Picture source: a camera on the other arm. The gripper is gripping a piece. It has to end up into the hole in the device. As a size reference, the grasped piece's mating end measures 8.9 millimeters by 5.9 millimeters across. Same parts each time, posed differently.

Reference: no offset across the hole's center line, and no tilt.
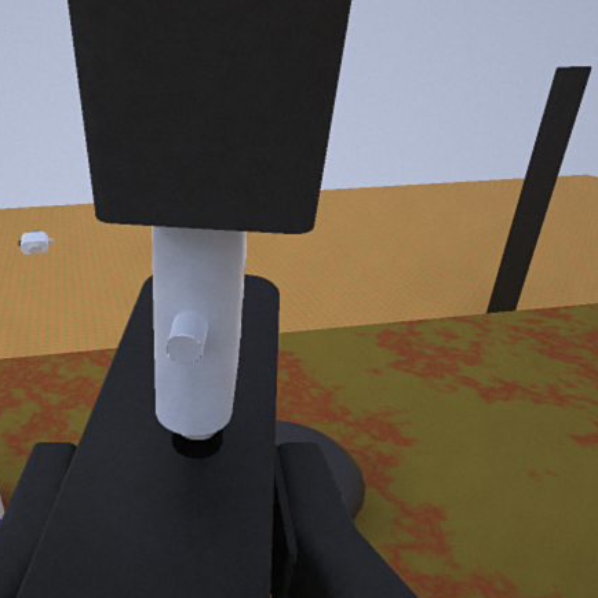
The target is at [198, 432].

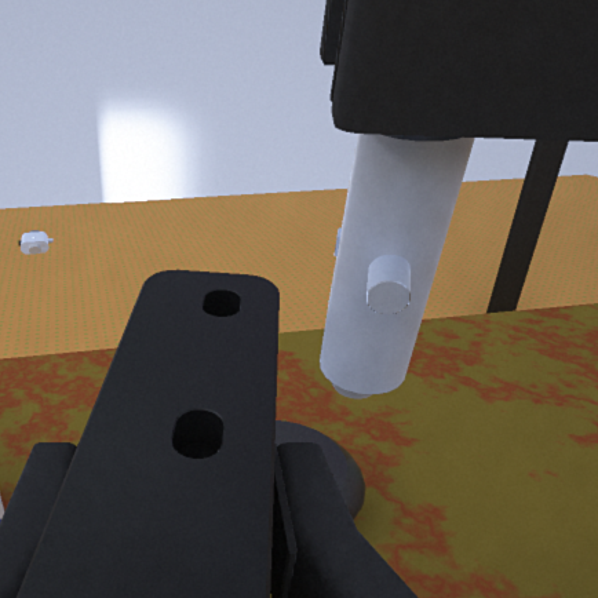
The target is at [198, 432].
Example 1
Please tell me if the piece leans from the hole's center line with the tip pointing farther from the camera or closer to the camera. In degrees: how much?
5° farther

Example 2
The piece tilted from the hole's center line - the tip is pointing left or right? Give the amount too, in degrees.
2° right
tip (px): [354, 376]
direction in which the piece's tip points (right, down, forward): [0.06, 0.73, 0.68]
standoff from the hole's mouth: 10.8 mm

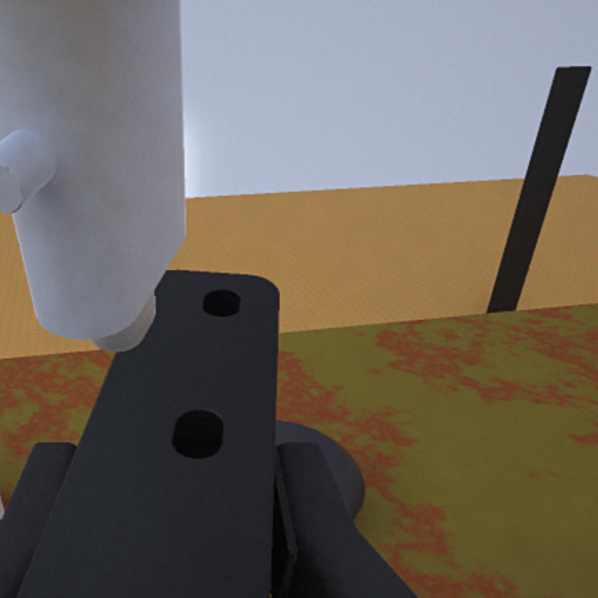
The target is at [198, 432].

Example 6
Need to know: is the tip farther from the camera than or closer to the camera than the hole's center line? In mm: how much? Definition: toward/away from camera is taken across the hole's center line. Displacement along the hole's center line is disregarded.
8.7 mm closer

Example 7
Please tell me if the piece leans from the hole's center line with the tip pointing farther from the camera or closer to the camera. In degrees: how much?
6° farther

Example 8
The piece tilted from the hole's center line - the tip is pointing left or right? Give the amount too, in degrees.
1° right
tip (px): [123, 325]
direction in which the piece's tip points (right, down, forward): [0.03, 0.70, 0.71]
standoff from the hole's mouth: 24.6 mm

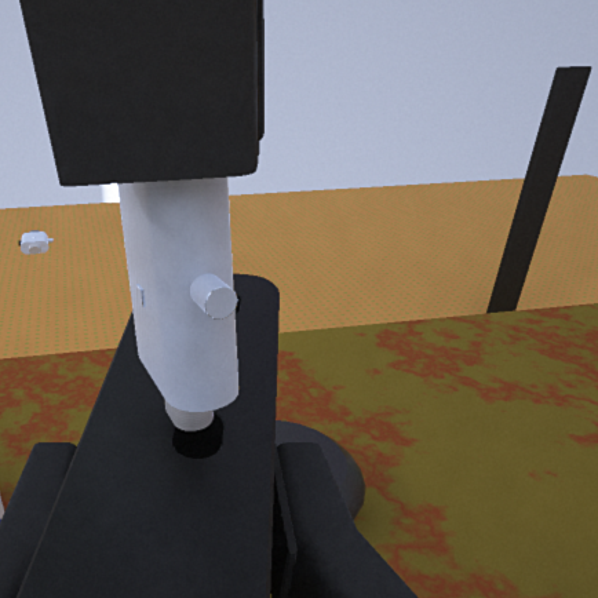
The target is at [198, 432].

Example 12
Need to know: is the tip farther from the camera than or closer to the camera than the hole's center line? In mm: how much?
1.0 mm farther

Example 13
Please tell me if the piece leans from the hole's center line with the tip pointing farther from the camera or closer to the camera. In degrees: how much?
8° closer

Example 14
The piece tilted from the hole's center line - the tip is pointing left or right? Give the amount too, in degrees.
5° right
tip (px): [189, 413]
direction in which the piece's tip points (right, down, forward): [0.09, 0.86, 0.51]
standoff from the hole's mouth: 2.6 mm
